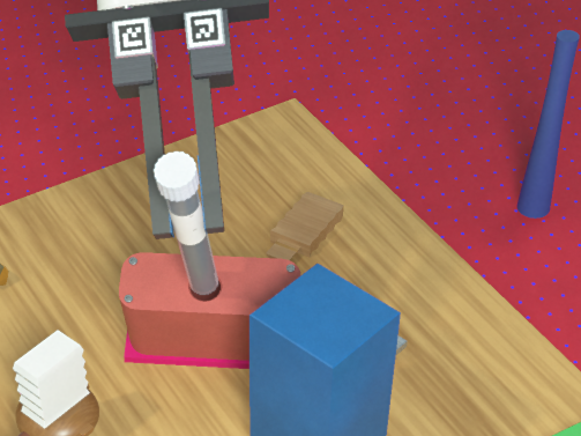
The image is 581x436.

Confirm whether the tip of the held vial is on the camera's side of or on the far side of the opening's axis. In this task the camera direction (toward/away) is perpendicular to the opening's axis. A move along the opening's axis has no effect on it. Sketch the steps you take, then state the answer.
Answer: Tip at (204, 282), opening at (205, 286)
Gap along the axis ≈ 1.0 mm
Pushed straight in, it lands at (204, 283)
Its miss has a component of 3.0 px away from the camera
Scale that way ≈ 1.77 px/mm
Offset = 3.0 / 1.77 = 1.7 mm
Answer: far side
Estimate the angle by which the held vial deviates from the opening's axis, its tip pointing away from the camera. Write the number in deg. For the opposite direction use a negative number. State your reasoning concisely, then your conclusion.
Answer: If it were straight, the held vial would be seen about 29° from end-on
It's seen about 28° from end-on
Its rear end leans 29 - 28 = 1° towards the camera, so its tip points away from the camera
Answer: 1
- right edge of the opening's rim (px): (220, 284)
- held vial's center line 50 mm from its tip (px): (191, 233)
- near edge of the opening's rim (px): (206, 300)
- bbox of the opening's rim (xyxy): [189, 273, 220, 300]
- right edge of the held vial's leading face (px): (217, 280)
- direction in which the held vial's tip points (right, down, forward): [0.15, 0.39, 0.91]
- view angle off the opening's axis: 29°
